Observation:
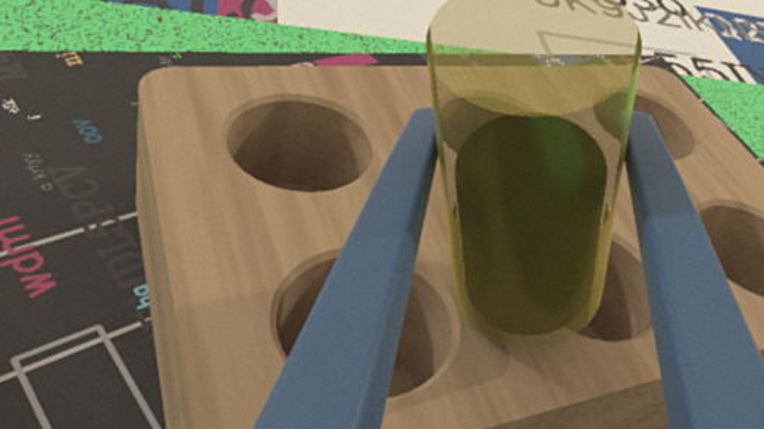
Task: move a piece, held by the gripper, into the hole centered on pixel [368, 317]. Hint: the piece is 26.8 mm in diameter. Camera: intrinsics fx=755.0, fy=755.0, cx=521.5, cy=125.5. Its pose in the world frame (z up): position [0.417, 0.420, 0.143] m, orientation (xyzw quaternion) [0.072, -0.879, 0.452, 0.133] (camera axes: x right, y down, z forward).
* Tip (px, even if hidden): [528, 282]
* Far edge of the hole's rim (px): [397, 258]
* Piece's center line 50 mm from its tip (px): [532, 84]
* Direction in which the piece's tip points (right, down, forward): [0.00, 0.67, 0.74]
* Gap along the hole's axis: 5.4 mm
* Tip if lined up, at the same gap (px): [374, 296]
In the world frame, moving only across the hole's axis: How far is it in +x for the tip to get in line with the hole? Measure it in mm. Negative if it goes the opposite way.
26.4
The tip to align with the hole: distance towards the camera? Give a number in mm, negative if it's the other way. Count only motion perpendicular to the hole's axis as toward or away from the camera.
15.5
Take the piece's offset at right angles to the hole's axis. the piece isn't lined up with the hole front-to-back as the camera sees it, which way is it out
back, away from the camera
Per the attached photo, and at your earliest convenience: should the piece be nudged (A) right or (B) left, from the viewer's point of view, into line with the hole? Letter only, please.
B
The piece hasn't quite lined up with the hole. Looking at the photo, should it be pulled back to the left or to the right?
It should be pulled back to the left.
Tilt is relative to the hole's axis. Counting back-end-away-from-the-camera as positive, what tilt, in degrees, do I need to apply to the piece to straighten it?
16 degrees
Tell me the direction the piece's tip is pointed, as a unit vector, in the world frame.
[-0.29, -0.21, -0.94]
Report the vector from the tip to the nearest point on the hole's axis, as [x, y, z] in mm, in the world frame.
[26.4, 10.6, 0.0]
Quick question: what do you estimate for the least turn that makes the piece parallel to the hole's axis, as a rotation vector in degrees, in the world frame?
[12, -17, 0]
